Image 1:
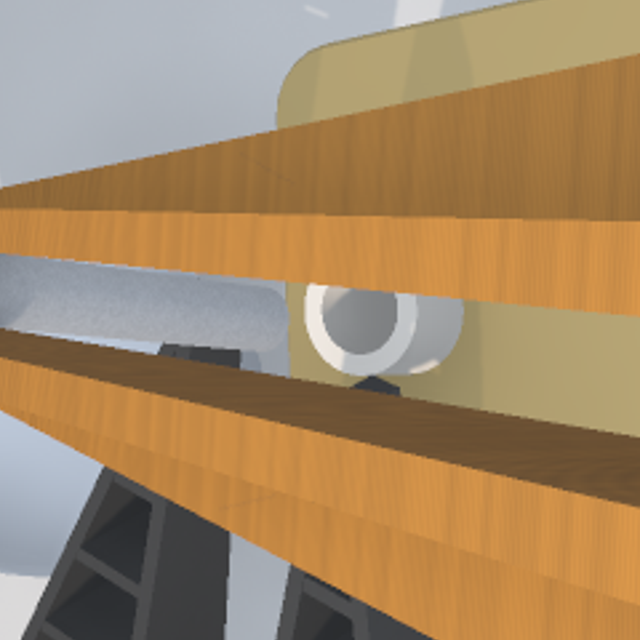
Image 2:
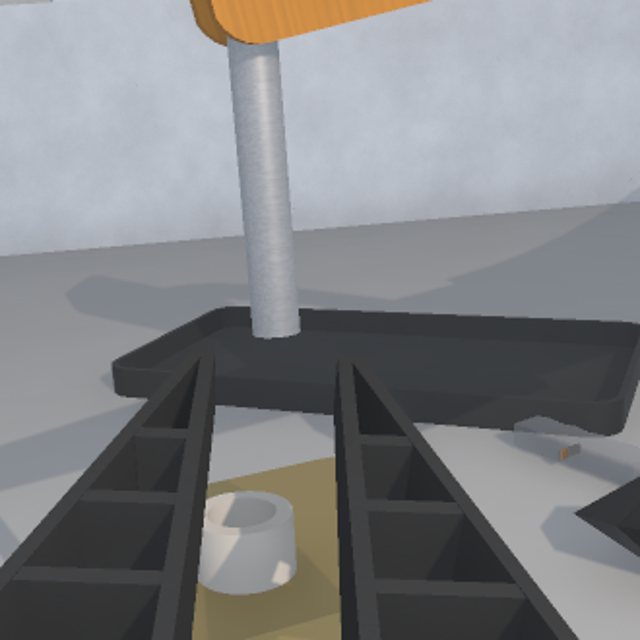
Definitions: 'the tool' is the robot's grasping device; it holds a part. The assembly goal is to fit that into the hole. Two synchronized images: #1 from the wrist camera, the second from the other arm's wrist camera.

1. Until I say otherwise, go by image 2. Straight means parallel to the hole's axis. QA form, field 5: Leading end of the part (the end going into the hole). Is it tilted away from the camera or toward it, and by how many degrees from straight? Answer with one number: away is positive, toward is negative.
-4°
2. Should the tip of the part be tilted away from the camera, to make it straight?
Yes
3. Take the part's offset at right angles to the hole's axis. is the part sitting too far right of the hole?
yes
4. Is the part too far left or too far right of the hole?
right
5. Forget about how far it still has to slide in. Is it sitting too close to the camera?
No
